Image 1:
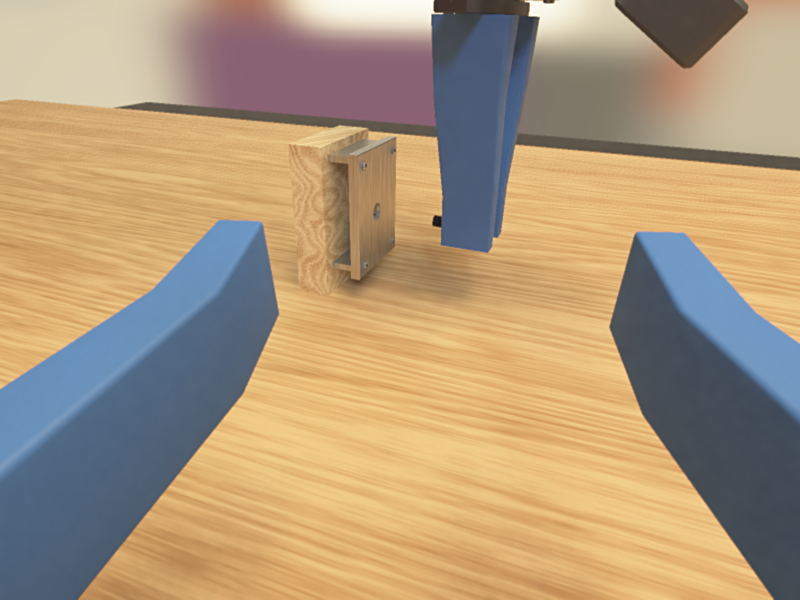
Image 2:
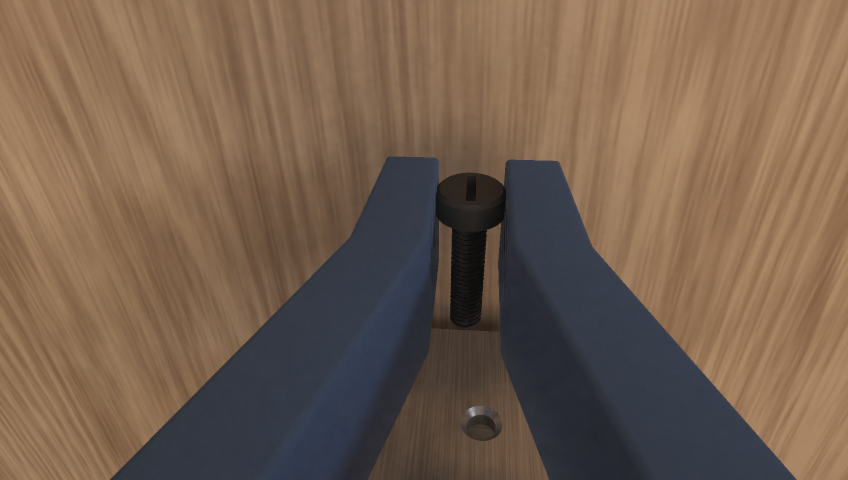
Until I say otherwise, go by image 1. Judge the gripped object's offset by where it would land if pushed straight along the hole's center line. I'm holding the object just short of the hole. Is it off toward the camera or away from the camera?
It's off away from the camera.
